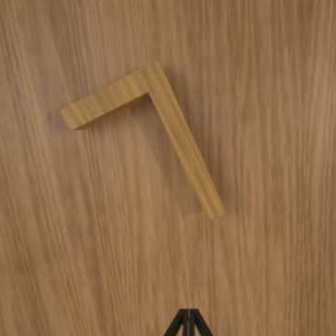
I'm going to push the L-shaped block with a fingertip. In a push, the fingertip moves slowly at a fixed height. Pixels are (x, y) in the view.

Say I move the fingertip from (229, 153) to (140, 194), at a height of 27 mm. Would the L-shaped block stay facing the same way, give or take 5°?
No

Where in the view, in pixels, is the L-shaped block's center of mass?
(159, 130)
